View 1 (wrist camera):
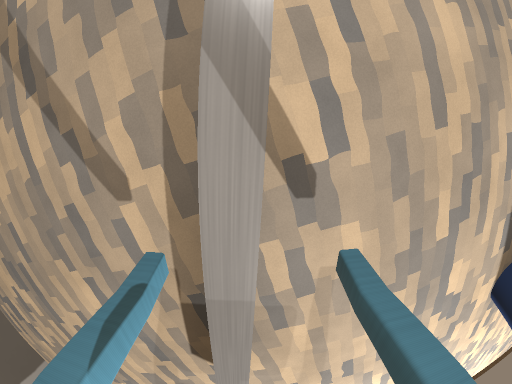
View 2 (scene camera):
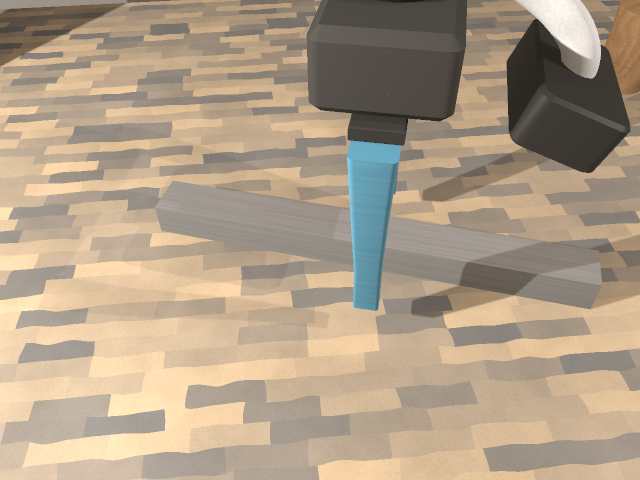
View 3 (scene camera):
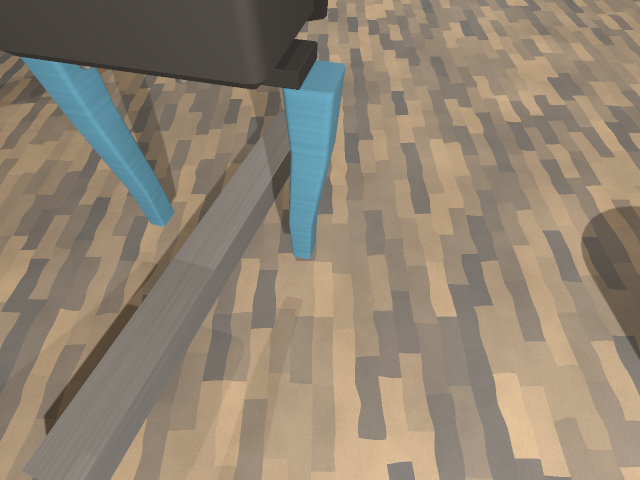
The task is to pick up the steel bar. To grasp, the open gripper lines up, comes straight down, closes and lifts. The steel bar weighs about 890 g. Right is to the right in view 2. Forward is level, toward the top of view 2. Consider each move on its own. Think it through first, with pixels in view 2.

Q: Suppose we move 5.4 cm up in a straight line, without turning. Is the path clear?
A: Path of the gripper's tip: (376, 239) to (383, 158)
Height above the table: 2.1 cm to 7.5 cm
Nothing is in the way.
Answer: Yes.

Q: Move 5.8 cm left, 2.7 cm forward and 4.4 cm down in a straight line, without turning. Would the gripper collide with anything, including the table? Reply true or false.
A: Path of the gripper's tip: (376, 239) to (276, 260)
Height above the table: 2.1 cm to -2.3 cm
After 3.7 cm, a finger hits the table at (347, 198).
Answer: true

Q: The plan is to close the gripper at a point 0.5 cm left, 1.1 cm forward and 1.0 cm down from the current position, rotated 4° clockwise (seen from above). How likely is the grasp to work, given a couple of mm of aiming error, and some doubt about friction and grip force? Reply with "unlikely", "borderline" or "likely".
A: Open fingertips: (351, 289) and (378, 194)
Their height above the table: 1.1 cm
Way in: clear.
The fingers overlap it by 0.8 cm from their tips.
Width at the pads: 2.4 cm
Once gripped, the pads press on it head-on.
Weight: about 890 g
Center of mass: (366, 240), 0.0 cm horizontally from the middle of where it's gripped
The pads can hold that.
Answer: likely
